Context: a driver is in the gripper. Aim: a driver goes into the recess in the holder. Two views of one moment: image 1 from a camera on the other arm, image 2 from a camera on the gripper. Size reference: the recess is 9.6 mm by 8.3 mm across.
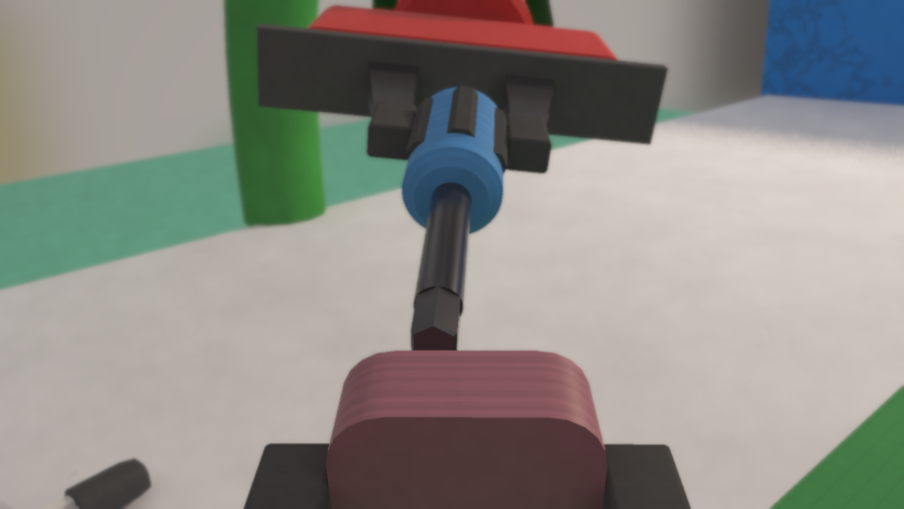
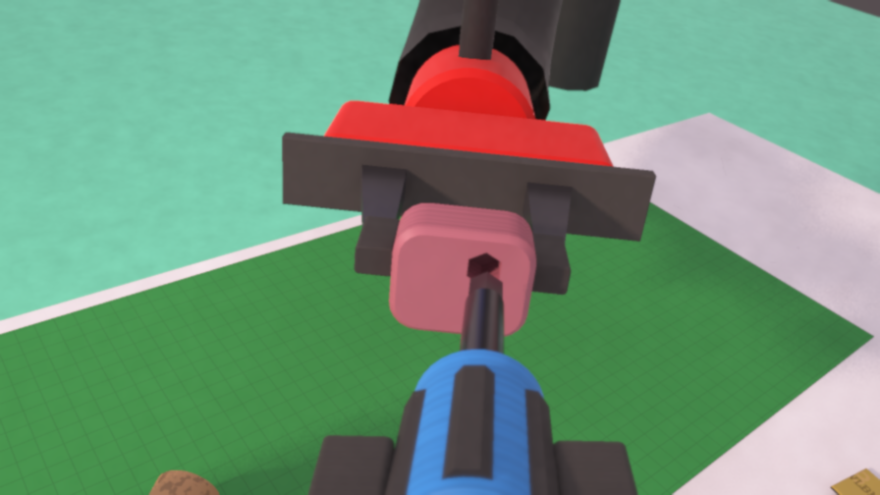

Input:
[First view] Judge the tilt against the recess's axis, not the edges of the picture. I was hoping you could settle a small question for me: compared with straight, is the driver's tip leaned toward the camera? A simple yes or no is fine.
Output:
No
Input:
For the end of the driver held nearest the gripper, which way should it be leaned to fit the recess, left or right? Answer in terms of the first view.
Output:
left
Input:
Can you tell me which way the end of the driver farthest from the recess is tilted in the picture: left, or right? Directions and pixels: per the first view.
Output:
Right
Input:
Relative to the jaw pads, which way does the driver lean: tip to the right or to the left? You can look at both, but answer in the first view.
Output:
Left
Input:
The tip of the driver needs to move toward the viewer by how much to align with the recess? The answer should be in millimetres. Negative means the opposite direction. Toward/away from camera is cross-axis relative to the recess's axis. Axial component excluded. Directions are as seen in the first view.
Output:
-1.4
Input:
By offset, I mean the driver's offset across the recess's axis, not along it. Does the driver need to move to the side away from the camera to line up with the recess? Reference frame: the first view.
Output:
Yes
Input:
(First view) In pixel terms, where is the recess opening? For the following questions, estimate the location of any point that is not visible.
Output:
(431, 396)
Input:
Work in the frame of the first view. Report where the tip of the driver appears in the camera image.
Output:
(433, 344)
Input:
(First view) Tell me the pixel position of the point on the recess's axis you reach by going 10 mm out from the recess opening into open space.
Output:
(433, 357)
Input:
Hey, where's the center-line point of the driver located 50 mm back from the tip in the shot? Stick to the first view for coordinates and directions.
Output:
(452, 194)
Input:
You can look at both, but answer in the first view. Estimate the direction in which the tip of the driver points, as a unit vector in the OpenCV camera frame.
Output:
[-0.06, 0.55, -0.83]
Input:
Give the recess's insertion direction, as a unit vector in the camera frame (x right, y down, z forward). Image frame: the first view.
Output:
[-0.02, 0.46, -0.89]
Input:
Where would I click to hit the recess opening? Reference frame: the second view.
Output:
(484, 269)
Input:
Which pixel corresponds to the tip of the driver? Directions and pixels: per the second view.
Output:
(485, 288)
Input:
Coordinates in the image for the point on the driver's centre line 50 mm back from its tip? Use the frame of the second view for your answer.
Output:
(478, 406)
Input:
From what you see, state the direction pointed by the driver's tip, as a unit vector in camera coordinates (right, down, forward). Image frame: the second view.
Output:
[0.08, -0.35, 0.93]
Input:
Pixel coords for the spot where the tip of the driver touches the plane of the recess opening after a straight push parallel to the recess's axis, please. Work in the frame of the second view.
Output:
(485, 264)
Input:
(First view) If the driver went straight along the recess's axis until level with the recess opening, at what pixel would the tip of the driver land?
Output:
(430, 389)
